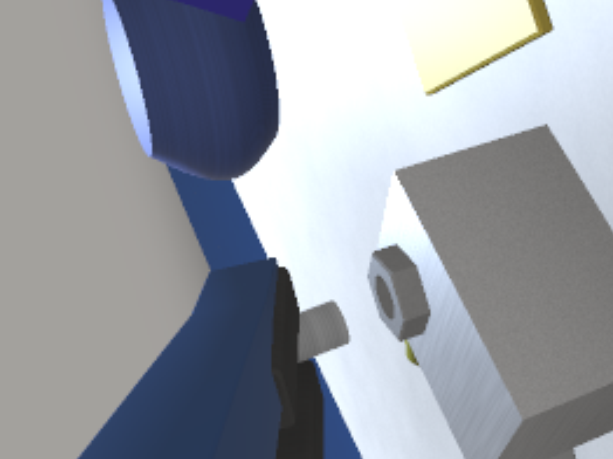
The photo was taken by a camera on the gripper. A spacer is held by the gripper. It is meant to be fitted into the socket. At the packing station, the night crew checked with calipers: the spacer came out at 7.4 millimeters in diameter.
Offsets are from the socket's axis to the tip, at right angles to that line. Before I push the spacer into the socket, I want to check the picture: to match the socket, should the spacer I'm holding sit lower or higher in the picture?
higher

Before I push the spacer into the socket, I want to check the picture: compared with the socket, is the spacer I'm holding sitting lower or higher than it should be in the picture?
lower

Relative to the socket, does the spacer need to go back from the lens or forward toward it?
Back from the lens, 2.7 mm.

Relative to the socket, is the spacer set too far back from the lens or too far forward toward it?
Too far forward toward the lens, 2.7 mm.
